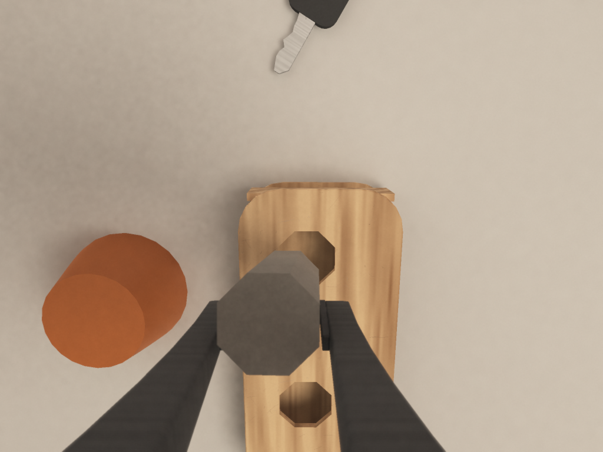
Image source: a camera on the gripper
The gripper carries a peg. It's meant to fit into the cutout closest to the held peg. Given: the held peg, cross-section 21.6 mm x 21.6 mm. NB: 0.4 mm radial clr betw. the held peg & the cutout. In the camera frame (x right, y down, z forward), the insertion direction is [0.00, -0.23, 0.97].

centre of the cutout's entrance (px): (306, 259)
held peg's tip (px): (287, 281)
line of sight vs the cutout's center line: 18.2°
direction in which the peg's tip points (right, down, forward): [0.04, -0.02, 1.00]
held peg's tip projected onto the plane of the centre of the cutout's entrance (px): (289, 263)
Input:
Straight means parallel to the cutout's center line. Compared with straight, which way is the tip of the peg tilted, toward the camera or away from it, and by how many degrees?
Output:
Away from the camera, 12.0°
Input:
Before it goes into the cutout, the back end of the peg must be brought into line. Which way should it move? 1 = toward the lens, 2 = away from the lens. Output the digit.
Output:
2
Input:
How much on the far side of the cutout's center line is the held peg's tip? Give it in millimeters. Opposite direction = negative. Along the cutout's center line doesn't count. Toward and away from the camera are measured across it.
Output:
2.2
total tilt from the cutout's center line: 12.2°
